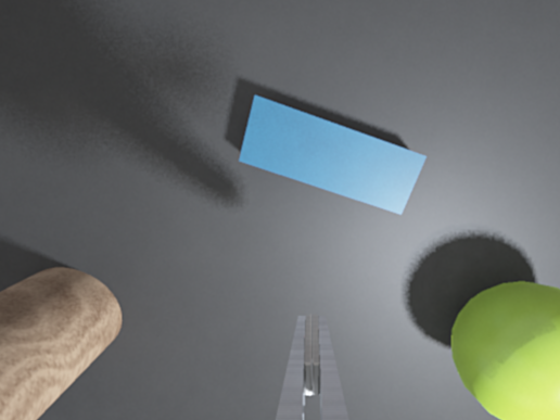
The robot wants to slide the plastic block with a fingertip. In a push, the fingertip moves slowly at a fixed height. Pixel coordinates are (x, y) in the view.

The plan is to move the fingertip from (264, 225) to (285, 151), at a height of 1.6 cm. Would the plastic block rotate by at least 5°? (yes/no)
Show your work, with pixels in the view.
In the view, it goes mostly up.
The center of mass is at (331, 157).
The push's line passes left of the center of mass.
Pushing up, left of the center of mass, turns it clockwise.
Answer: yes
